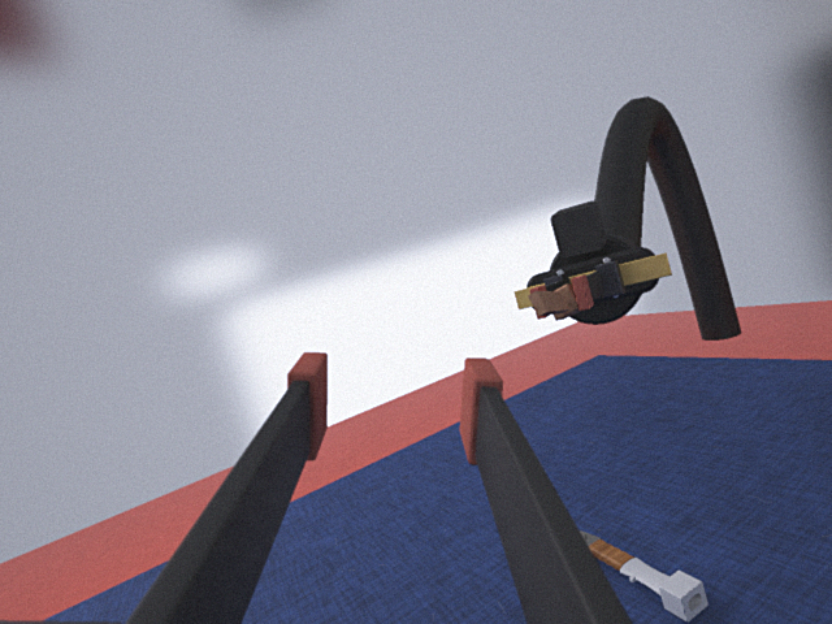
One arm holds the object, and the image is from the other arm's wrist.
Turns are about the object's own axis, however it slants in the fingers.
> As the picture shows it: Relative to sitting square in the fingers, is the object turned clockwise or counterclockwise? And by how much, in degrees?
counterclockwise, 15.2°
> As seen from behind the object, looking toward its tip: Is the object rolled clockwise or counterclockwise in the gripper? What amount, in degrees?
clockwise, 15.2°
